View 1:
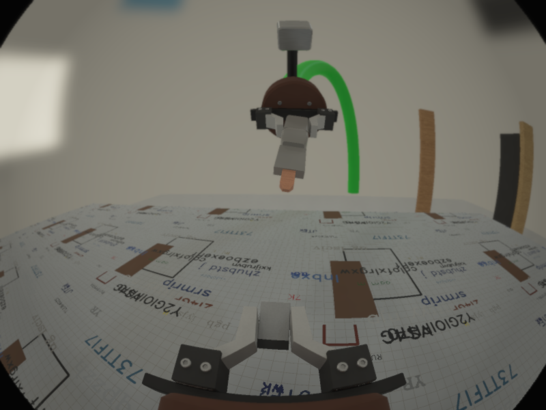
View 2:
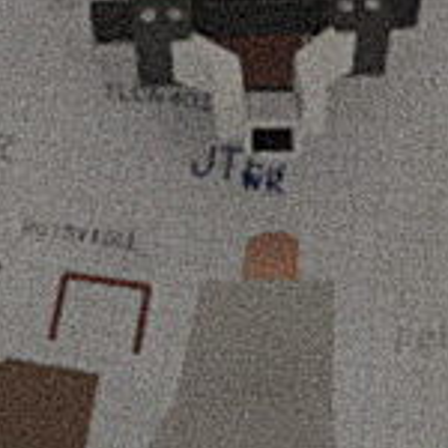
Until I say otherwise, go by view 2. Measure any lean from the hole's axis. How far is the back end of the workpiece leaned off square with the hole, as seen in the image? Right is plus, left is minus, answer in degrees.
-6°

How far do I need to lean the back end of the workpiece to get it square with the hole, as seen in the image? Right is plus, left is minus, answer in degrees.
6°

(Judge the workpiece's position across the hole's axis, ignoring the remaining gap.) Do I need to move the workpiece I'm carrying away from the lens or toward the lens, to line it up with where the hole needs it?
I need to move it away from the lens.

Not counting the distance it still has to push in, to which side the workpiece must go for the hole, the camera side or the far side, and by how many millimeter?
To the far side, 13.9 mm.

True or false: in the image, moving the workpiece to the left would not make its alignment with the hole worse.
False

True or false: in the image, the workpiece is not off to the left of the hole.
False
